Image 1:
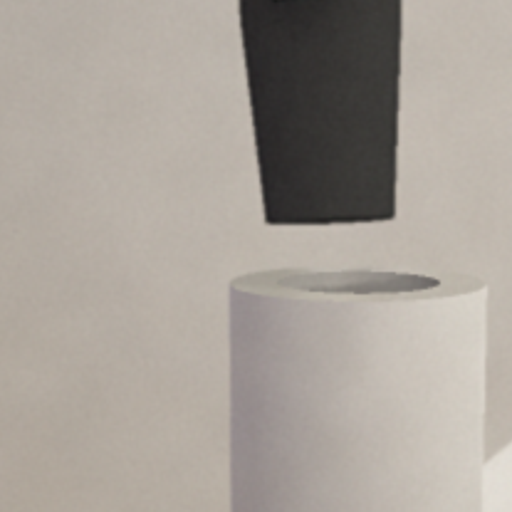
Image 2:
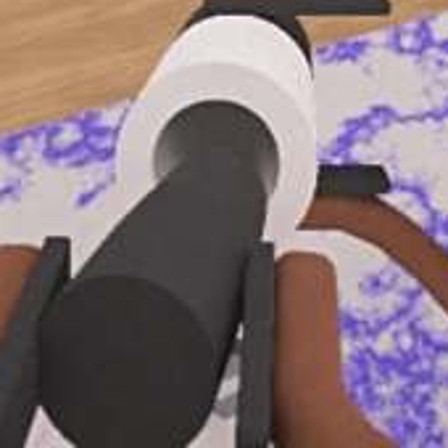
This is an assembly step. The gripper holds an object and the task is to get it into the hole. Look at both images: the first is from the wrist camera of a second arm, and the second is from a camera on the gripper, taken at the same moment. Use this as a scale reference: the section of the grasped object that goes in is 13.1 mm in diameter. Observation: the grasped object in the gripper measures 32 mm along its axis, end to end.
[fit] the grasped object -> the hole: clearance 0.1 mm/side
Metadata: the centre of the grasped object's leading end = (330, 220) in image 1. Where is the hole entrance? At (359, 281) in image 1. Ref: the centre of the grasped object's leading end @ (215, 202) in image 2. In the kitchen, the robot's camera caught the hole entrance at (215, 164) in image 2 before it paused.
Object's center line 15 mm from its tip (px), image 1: (322, 37)
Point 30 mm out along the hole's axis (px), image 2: (187, 271)
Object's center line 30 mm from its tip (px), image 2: (131, 355)
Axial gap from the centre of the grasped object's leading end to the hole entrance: 5.0 mm
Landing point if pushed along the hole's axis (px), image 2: (219, 187)
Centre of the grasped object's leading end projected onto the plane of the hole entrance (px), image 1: (330, 281)

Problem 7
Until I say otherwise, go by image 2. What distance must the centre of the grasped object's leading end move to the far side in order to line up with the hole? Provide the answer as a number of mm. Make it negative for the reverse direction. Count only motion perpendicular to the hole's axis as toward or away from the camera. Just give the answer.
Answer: -2.2

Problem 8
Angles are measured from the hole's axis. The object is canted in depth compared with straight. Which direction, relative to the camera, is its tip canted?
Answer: Toward the camera

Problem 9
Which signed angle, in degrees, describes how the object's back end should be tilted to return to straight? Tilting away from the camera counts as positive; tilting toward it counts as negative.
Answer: -6°

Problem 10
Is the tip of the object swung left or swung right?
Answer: It's swung right.

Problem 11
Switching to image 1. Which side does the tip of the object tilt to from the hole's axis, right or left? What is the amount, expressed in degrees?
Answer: Right, 3°

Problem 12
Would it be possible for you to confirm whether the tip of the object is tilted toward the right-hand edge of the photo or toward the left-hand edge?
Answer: It is tilted toward the right-hand edge.
